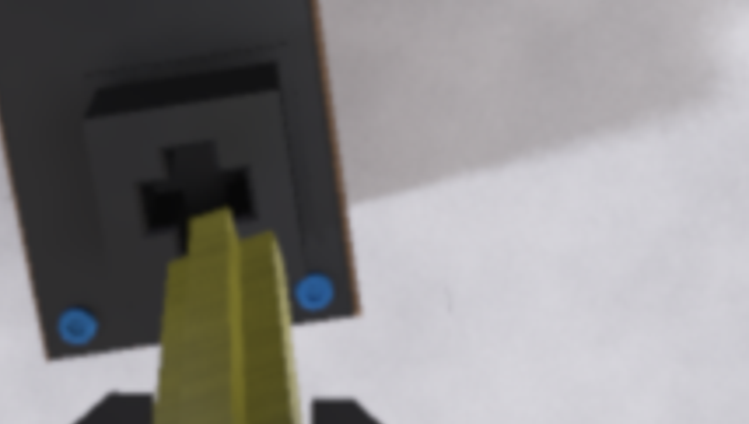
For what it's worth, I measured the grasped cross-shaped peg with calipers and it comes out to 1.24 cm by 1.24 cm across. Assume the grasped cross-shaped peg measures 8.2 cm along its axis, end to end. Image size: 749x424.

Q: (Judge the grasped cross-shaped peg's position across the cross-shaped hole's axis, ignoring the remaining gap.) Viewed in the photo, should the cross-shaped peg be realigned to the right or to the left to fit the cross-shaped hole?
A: Left

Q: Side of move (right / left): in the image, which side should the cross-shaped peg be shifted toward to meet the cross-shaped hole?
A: Left

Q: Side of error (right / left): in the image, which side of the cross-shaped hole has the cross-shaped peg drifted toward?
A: Right

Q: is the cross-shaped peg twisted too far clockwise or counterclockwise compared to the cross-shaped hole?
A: counterclockwise

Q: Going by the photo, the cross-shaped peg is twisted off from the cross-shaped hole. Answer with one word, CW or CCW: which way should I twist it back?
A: CW

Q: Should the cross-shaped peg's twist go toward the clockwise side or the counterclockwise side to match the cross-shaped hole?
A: clockwise
